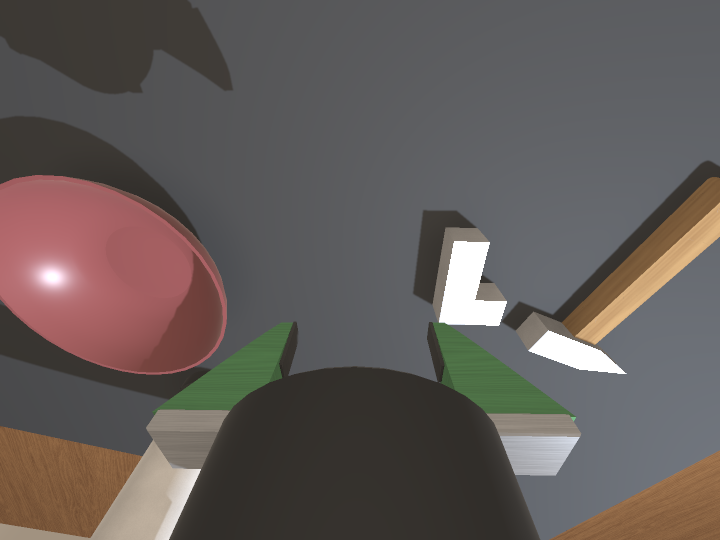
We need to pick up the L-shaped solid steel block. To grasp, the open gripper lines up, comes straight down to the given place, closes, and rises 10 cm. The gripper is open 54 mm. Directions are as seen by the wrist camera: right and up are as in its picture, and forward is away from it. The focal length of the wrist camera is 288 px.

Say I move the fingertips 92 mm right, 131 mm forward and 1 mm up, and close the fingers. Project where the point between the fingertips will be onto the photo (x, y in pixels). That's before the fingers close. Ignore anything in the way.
(466, 297)

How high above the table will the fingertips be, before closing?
40 mm

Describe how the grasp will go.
The fingers miss it, and close on air.

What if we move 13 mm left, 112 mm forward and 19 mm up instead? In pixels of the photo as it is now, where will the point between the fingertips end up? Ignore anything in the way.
(344, 277)

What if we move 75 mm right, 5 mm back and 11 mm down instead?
(551, 361)

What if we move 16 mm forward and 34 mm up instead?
(362, 251)

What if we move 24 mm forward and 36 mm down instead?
(362, 392)
